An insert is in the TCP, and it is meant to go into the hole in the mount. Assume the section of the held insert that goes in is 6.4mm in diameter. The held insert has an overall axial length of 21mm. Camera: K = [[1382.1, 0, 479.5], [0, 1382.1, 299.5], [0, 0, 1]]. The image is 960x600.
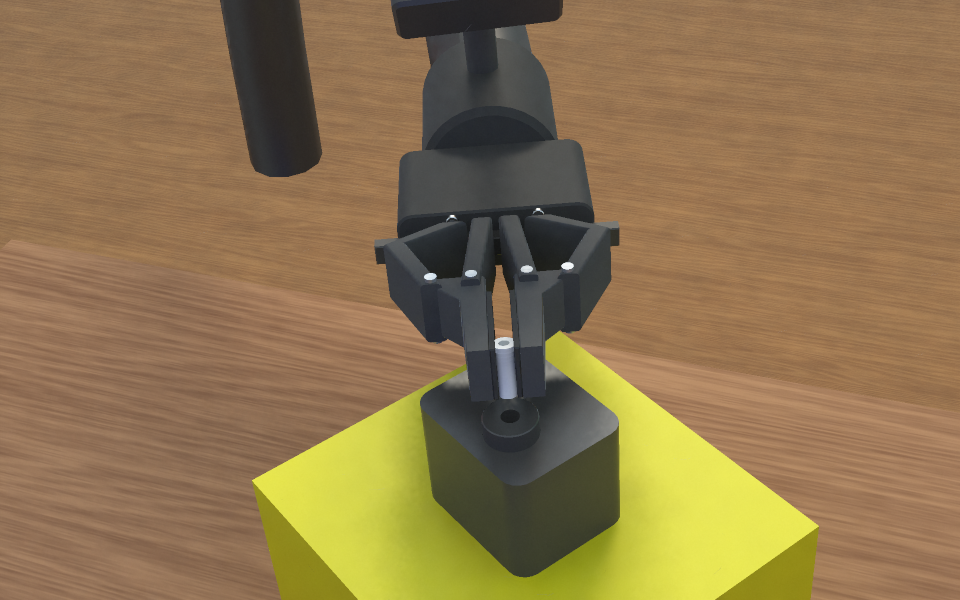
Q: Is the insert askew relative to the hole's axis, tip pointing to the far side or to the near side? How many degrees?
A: near side, 12°
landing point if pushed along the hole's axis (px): (509, 411)
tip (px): (508, 394)
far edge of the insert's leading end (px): (508, 390)
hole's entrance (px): (510, 416)
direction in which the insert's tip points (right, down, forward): [0.09, 0.89, 0.45]
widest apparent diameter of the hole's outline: 20 px
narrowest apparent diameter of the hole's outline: 13 px
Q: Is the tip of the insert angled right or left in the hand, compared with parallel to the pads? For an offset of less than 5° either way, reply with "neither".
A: neither
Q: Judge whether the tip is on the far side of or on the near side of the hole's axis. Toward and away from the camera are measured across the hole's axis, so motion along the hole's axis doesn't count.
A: far side
